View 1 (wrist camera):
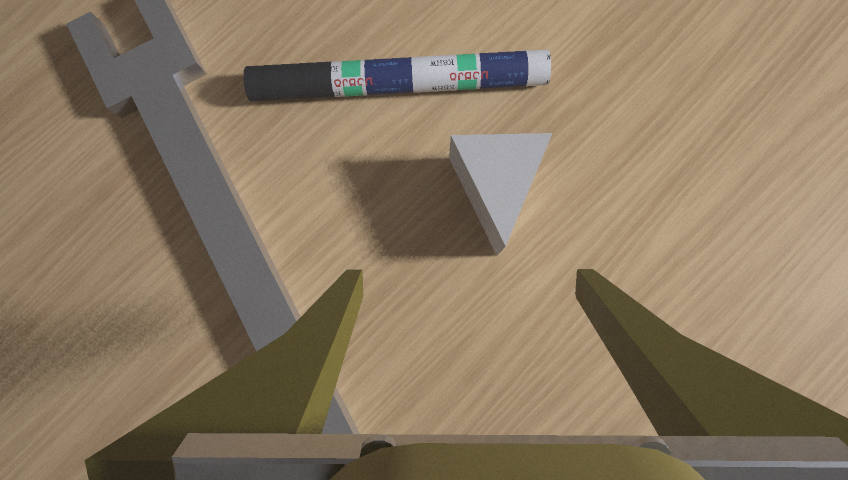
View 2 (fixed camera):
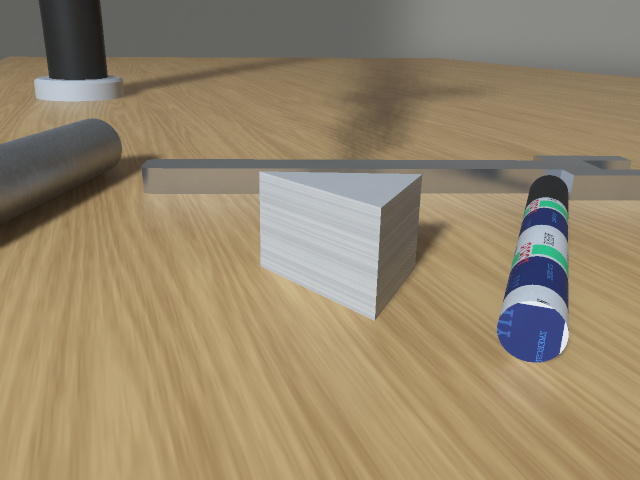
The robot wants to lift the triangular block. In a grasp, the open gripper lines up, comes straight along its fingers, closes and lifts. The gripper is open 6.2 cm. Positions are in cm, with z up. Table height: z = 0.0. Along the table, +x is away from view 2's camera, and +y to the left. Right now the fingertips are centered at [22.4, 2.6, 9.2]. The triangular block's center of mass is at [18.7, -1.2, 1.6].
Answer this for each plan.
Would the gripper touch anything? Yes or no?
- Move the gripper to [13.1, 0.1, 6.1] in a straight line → No
